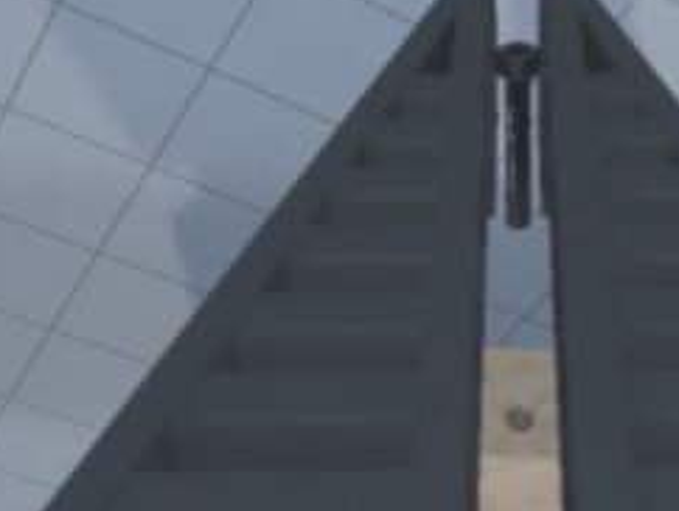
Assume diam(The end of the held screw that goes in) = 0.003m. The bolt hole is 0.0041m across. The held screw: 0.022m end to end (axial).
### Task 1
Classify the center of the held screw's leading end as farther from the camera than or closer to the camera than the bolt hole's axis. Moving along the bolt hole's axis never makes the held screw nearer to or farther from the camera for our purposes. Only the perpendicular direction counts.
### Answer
Closer
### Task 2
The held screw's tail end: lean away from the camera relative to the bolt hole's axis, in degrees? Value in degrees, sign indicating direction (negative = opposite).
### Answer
11.7
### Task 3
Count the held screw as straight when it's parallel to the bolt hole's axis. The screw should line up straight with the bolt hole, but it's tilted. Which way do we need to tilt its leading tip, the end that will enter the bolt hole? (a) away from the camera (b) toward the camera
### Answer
a
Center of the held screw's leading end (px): (518, 223)
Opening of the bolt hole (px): (520, 418)
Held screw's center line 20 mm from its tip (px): (517, 70)
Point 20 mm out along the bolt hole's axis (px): (519, 329)
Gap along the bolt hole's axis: 41.6 mm
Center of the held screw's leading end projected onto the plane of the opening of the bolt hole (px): (519, 426)
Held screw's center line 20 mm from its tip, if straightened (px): (517, 94)
